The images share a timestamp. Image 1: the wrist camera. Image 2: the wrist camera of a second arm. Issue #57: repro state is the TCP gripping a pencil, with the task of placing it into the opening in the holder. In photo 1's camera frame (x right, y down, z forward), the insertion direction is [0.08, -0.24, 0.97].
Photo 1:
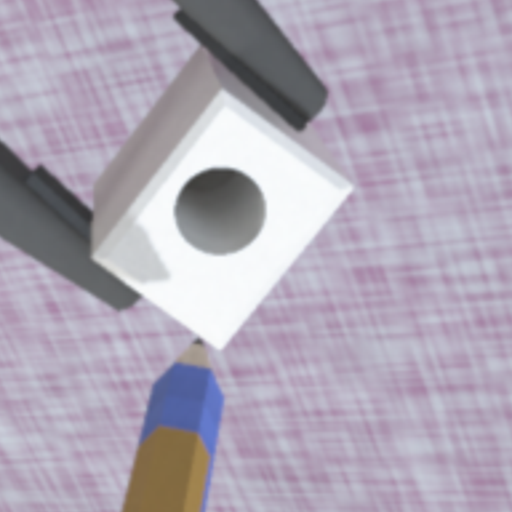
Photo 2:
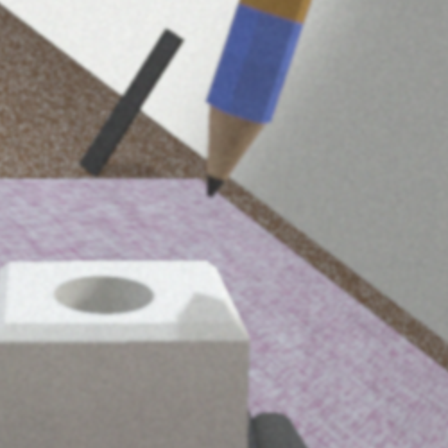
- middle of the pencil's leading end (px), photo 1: [198, 340]
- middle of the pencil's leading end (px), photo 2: [209, 196]
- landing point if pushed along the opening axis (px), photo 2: [207, 274]
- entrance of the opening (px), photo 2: [103, 294]
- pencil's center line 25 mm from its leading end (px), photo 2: [264, 32]
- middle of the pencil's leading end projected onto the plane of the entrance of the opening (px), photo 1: [194, 315]
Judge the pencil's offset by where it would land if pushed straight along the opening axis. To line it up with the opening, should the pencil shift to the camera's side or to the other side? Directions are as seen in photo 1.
the camera's side
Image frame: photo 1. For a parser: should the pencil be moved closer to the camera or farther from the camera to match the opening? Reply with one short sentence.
It should be moved closer to the camera.
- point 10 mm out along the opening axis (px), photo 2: [104, 223]
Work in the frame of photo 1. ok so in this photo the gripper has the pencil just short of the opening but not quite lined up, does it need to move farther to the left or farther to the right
farther to the right
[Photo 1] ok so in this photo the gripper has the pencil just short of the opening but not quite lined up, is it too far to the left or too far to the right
too far to the left
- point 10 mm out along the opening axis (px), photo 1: [225, 228]
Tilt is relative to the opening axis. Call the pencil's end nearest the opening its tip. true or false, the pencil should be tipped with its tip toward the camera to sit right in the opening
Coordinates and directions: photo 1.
false
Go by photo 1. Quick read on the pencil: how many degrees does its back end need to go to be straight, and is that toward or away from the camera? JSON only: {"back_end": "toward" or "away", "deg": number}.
{"back_end": "toward", "deg": 11}
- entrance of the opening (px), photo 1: [220, 211]
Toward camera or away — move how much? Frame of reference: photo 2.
9.0 mm toward the camera.
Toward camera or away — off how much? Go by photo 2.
9.0 mm away from the camera.
